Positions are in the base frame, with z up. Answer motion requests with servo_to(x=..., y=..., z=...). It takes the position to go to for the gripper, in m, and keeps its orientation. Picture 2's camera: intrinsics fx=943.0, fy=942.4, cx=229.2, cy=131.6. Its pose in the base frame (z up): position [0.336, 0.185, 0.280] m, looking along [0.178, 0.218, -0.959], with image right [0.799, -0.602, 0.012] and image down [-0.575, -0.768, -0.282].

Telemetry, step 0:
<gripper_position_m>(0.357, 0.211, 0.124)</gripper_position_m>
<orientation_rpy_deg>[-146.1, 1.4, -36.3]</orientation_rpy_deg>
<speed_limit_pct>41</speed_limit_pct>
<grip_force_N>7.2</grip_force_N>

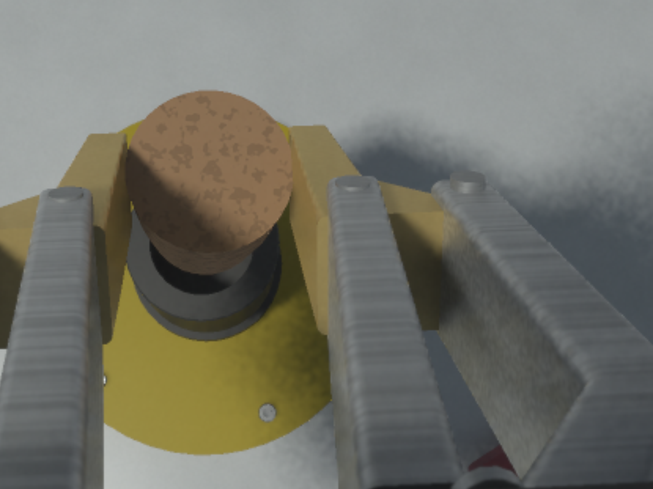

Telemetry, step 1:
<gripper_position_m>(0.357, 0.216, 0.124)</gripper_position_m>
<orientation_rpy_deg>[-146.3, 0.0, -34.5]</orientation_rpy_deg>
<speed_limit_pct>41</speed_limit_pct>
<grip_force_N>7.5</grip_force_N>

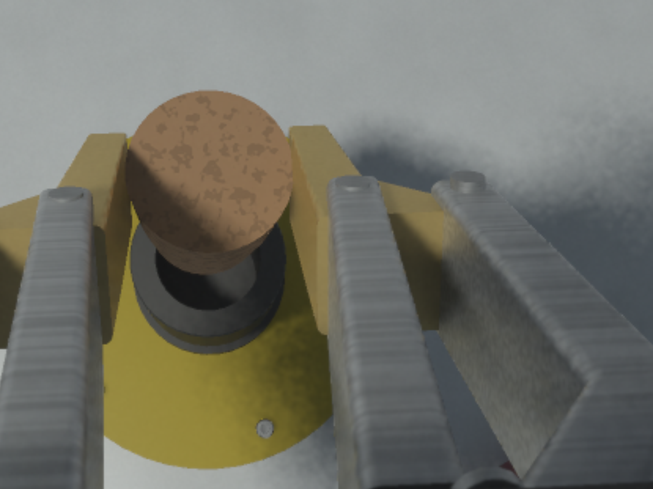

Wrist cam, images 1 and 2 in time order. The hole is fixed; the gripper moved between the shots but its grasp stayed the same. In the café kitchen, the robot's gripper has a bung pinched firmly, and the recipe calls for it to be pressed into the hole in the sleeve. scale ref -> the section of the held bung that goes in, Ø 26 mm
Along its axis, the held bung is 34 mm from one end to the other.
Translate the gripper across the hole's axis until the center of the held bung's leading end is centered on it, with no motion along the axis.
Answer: servo_to(x=0.357, y=0.216, z=0.124)

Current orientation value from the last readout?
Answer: [-146.3, 0.0, -34.5]

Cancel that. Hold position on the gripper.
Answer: servo_to(x=0.357, y=0.216, z=0.124)
